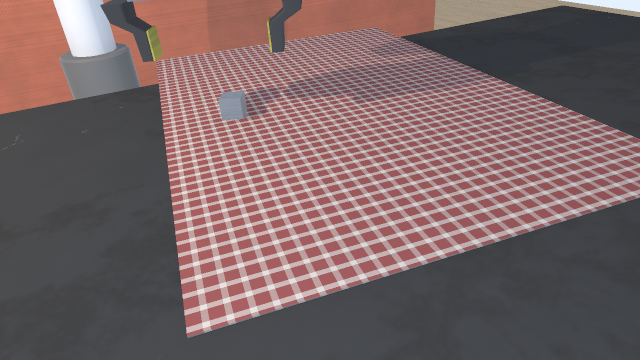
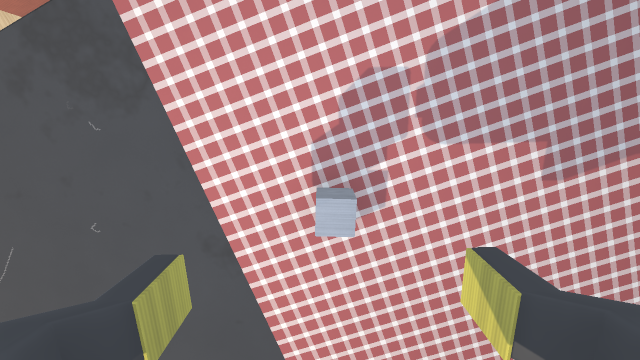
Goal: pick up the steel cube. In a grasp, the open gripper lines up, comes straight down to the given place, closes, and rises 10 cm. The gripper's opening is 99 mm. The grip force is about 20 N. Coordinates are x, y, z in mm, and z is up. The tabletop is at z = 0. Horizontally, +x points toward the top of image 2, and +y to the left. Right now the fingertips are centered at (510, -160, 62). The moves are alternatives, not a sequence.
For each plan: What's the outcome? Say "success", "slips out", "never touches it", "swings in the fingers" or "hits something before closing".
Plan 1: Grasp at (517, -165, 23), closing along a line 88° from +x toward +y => never touches it
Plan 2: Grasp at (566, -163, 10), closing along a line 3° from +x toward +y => hits something before closing
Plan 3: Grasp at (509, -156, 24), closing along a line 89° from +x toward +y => never touches it
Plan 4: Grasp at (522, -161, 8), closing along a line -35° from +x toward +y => success
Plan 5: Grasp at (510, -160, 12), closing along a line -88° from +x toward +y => success
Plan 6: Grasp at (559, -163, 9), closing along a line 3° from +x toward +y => hits something before closing
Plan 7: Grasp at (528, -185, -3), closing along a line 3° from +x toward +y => hits something before closing
